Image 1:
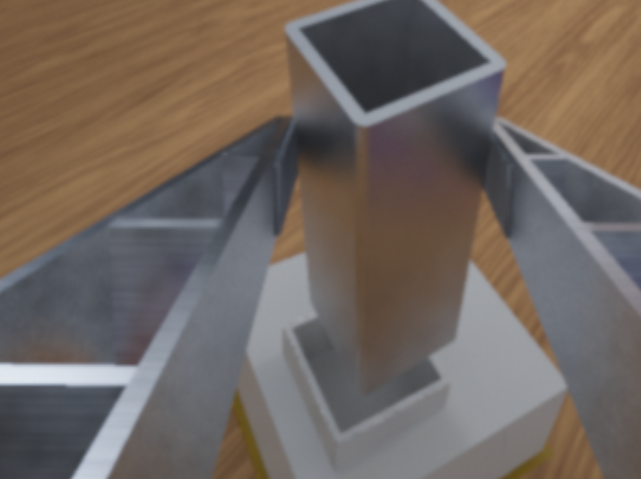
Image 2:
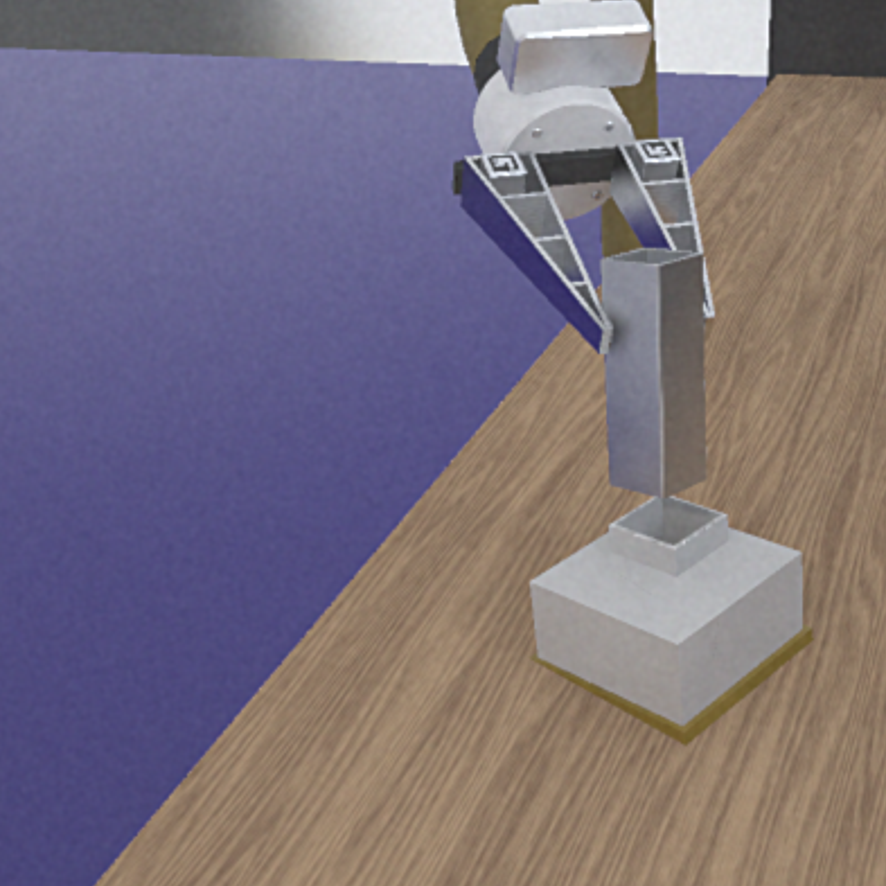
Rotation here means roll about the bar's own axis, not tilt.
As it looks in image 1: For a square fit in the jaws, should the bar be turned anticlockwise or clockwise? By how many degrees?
clockwise, 30°
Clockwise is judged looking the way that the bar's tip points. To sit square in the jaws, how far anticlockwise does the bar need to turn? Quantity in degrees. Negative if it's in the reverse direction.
-30
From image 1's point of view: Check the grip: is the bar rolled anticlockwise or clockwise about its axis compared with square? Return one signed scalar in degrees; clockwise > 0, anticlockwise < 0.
-30
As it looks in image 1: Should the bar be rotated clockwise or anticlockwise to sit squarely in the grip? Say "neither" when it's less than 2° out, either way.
clockwise
